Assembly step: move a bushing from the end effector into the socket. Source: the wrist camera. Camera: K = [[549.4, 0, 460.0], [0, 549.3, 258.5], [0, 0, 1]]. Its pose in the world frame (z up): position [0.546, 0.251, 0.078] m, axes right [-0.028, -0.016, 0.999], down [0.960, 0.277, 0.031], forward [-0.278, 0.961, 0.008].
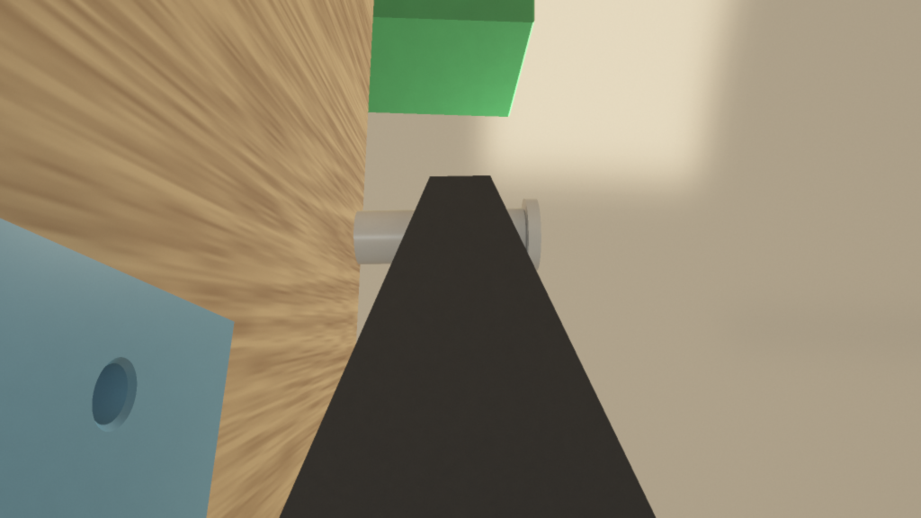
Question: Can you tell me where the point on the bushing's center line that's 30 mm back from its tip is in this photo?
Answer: (534, 234)

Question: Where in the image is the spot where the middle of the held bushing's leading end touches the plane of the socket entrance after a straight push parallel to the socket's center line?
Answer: (147, 231)

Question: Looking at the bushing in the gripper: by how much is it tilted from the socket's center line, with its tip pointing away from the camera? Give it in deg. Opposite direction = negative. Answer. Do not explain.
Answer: 1

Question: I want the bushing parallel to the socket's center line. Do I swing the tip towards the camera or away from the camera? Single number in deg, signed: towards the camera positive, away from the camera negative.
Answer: 1

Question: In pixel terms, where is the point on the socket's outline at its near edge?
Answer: (96, 398)

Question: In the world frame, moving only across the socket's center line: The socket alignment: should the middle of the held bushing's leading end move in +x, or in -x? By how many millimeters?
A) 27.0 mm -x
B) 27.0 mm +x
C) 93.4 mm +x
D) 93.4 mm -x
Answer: B

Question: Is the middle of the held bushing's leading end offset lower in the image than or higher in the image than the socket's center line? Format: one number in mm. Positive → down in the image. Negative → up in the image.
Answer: -26.6

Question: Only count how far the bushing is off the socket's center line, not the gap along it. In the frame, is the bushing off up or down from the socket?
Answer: up

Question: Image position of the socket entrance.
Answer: (116, 393)

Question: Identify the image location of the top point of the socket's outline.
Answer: (118, 363)

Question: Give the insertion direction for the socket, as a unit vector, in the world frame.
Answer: [0.00, 0.00, -1.00]

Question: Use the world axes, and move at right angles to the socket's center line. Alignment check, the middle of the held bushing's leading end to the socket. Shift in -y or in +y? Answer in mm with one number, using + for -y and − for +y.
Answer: 0.0

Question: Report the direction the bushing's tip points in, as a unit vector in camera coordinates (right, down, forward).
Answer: [-1.00, 0.02, 0.00]

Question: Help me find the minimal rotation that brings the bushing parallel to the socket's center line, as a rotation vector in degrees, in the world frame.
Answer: [-1, 3, 0]

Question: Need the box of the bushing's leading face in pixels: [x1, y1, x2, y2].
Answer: [353, 210, 363, 264]

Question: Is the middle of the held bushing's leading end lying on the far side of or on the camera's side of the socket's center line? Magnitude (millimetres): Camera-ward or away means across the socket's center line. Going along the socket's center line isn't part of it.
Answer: far side, 4.6 mm

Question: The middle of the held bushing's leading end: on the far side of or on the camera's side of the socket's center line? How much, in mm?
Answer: far side, 4.6 mm

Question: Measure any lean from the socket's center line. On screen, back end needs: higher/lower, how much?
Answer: Lower, 3°

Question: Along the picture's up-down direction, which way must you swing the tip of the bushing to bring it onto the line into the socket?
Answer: Upward

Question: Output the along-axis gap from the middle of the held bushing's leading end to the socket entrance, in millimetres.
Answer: 35.9 mm

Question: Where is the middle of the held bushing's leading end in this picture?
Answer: (358, 237)

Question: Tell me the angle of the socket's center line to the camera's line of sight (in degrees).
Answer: 60 degrees

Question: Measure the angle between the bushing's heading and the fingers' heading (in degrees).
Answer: 90 degrees

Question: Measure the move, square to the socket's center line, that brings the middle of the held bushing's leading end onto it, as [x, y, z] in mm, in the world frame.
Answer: [27.0, 0.0, 0.0]
